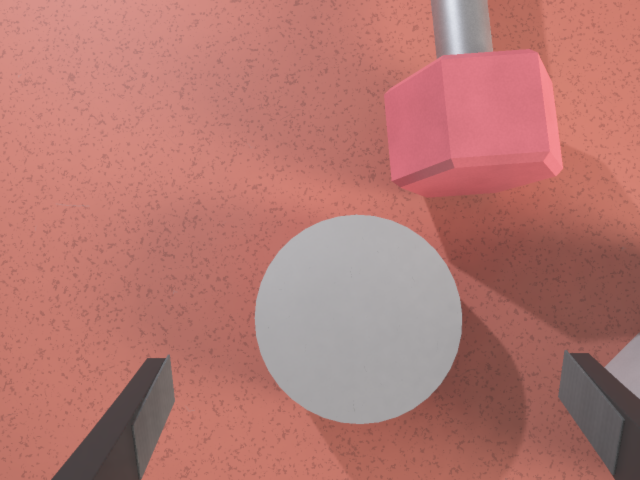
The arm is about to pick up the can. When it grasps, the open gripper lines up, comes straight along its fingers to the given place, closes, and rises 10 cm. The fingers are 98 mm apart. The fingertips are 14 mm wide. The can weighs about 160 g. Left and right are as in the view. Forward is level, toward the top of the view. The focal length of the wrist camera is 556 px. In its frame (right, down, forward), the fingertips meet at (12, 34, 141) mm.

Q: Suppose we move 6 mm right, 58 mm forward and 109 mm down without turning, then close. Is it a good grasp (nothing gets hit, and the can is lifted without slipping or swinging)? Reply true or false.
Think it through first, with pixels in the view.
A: Open fingertips: (254, 218) and (468, 215)
Their height above the table: 13 mm
Way in: clear.
The fingers overlap it by 27 mm from their tips.
They meet a corner or a slope.
That's too steep for friction to hold.
Answer: false
